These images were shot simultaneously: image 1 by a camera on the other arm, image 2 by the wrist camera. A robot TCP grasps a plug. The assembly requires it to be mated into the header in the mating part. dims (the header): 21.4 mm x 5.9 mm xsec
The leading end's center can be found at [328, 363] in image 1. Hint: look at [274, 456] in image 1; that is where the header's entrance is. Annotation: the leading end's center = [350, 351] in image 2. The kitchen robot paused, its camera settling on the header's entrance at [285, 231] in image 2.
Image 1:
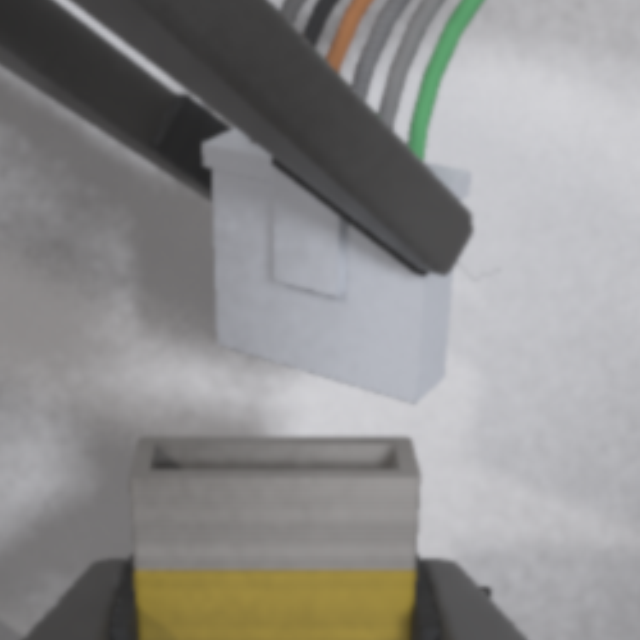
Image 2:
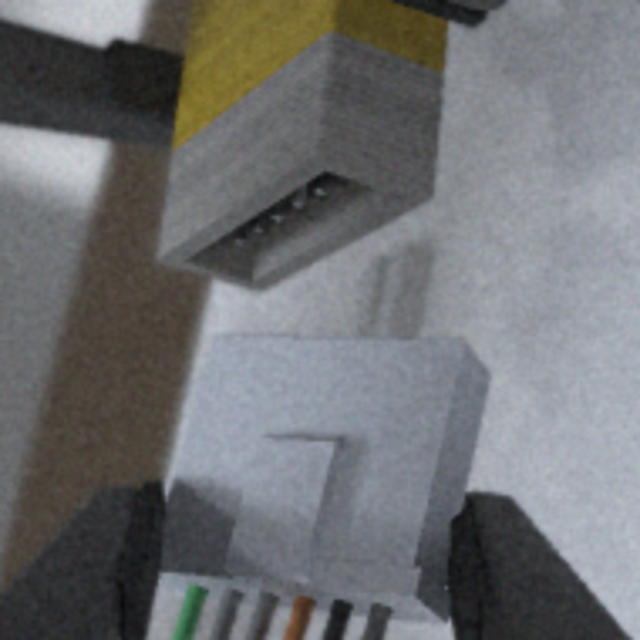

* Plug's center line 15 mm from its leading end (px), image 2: [302, 539]
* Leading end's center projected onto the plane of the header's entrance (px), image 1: [327, 419]
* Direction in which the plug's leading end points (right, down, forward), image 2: [0.23, -0.92, 0.33]
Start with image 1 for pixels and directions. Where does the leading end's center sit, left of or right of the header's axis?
Right
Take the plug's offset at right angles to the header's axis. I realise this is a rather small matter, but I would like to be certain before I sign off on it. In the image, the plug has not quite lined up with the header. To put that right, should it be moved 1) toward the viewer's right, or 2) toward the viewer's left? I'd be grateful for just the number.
2
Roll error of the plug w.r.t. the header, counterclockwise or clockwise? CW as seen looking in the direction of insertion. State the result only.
Clockwise
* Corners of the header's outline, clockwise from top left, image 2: [183, 261], [325, 170], [402, 196], [251, 282]
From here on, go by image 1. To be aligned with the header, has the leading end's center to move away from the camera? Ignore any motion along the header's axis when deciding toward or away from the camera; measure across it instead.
No
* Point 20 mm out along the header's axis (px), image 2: [253, 506]
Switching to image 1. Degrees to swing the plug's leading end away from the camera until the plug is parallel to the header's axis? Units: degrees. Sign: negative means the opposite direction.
-9
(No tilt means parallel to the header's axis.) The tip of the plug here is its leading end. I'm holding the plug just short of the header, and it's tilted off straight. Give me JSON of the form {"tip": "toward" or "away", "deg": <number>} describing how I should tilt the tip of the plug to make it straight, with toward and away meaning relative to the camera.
{"tip": "toward", "deg": 9}
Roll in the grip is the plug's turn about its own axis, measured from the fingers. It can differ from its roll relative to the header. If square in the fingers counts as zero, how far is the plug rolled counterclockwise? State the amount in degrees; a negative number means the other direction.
27
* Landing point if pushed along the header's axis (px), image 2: [357, 283]
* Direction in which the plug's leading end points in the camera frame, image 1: [0.00, 0.83, 0.56]
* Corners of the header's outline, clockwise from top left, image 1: [155, 443], [394, 443], [400, 469], [149, 469]
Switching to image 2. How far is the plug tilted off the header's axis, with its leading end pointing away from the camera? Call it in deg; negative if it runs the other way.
4
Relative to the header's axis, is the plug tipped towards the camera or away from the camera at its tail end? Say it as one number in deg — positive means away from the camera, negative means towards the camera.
-4
